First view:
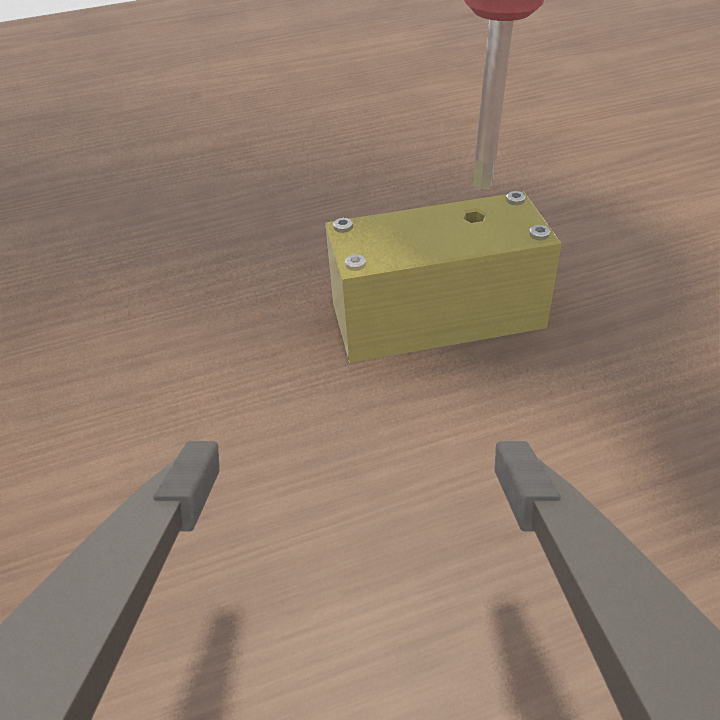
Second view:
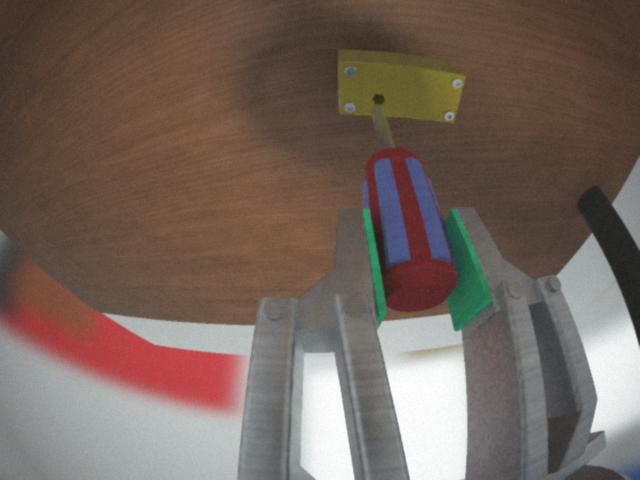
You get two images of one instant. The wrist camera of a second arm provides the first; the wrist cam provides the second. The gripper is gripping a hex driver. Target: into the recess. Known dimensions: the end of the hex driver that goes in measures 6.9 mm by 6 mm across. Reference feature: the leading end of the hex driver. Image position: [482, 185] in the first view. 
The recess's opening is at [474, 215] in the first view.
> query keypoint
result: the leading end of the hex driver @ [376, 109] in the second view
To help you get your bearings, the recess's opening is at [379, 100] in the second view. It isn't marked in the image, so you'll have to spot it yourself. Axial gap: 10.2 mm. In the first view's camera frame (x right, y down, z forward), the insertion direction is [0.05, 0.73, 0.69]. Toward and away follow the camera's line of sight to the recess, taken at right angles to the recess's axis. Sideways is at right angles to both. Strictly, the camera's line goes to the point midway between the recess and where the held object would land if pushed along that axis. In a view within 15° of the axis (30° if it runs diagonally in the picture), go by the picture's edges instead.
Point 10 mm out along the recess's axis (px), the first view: [476, 189]
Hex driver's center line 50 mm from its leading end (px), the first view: [500, 31]
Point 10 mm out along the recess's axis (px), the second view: [382, 106]
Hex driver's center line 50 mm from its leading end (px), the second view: [390, 159]
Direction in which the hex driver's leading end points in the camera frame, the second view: [0.06, -0.78, 0.62]
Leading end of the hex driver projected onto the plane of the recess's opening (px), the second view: [373, 102]
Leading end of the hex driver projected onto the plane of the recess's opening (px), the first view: [480, 211]

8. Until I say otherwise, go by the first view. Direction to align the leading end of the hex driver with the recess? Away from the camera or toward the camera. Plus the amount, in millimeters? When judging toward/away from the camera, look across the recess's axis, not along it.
Toward, 2.9 mm

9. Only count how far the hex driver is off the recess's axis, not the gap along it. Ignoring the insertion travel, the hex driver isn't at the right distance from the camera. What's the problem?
It's too far from the camera.

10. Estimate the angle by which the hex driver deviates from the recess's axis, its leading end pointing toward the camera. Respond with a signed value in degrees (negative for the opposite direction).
+1

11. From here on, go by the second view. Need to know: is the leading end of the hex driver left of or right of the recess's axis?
Left
